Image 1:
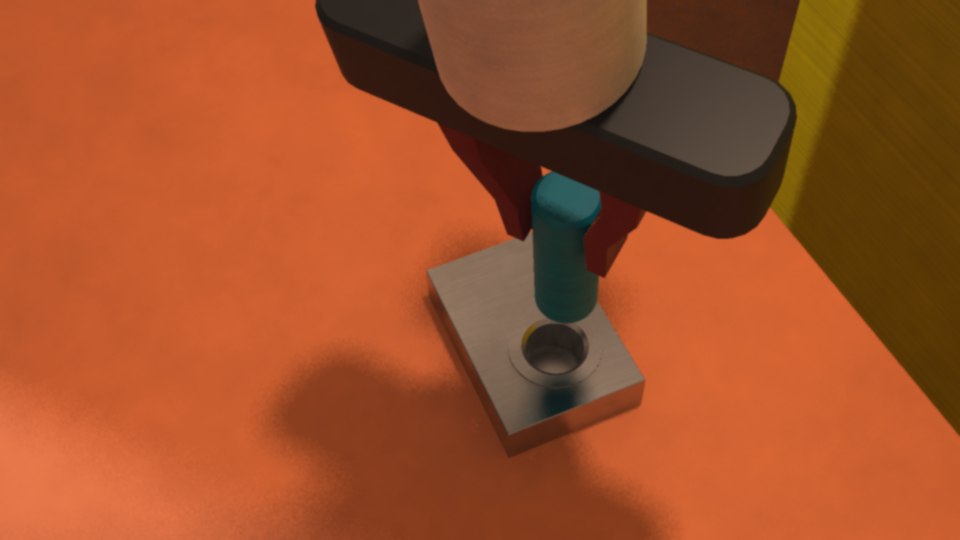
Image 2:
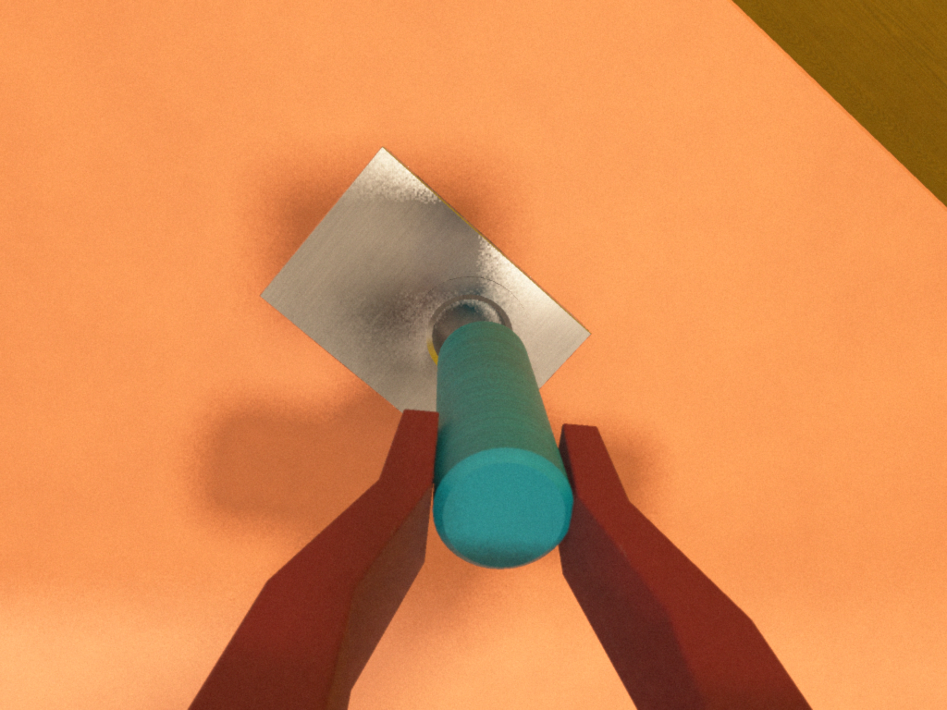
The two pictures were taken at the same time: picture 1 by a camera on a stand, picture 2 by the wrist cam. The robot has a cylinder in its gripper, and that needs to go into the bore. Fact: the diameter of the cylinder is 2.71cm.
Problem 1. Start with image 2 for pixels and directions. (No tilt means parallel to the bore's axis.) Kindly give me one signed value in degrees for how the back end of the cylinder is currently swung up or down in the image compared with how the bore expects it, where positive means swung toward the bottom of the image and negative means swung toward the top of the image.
+7°
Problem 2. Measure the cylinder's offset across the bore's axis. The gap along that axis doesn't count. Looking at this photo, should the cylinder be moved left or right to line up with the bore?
It should be moved left.
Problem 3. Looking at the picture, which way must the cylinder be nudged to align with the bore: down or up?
Down
